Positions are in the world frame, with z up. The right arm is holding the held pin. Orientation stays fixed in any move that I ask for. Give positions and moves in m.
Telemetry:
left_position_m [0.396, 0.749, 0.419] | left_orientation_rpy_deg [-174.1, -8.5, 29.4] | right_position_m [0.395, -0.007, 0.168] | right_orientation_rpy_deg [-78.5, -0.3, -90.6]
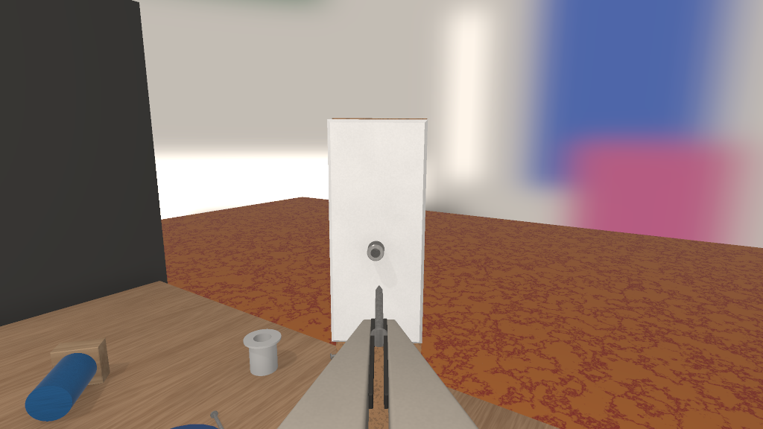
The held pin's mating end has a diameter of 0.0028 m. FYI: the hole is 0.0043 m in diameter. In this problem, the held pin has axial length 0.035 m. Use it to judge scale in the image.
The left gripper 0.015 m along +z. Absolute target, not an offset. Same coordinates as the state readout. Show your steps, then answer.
Now at [0.396, 0.749, 0.419]
Move by [0.000, 0.000, 0.015]
x: 0.396 + 0.000 = 0.396
y: 0.749 + 0.000 = 0.749
z: 0.419 + 0.015 = 0.434
So: [0.396, 0.749, 0.434]
